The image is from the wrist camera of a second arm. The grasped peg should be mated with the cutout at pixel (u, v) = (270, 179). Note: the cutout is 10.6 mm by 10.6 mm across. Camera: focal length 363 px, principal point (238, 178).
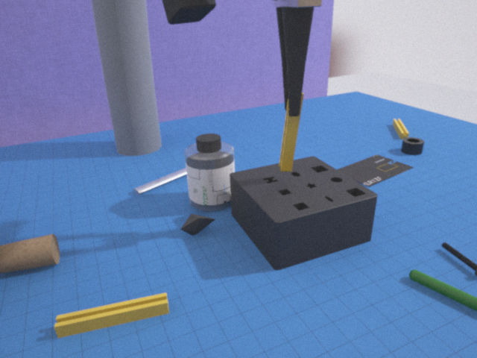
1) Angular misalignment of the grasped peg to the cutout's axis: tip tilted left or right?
Left
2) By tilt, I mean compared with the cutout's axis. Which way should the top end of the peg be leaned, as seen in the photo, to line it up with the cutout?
Left
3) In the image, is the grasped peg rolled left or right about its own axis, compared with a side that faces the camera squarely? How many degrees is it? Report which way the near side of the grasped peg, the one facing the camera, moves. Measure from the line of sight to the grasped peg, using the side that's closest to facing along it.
Unclear from this view: somewhere between 8° left and 34° right. A closer look or another angle would help.
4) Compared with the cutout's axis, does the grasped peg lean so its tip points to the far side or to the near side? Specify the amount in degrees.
Far side, 6°
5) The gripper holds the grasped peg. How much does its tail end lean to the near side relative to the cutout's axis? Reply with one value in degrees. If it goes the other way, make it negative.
6
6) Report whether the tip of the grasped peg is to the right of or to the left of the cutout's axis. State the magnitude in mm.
Right, 13.3 mm
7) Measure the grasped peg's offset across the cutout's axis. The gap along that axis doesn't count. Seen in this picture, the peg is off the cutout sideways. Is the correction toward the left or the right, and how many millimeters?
Toward the left, 13.3 mm
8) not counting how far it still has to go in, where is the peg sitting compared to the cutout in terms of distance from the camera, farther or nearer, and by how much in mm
farther, 3.4 mm
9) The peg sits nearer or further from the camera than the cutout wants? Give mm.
Further, 3.4 mm.
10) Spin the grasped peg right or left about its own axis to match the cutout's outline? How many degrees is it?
Unclear from this view: somewhere between 14° left and 28° right. A closer look or another angle would help.
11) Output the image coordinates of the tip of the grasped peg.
(285, 168)
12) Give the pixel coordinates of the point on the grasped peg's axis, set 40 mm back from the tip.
(291, 128)
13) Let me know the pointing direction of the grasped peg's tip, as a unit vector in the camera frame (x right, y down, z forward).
[-0.06, 0.85, 0.53]
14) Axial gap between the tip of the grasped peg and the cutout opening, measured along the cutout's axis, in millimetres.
9.8 mm
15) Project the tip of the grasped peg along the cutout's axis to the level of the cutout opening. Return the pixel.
(284, 178)
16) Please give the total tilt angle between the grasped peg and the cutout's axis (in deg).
8°
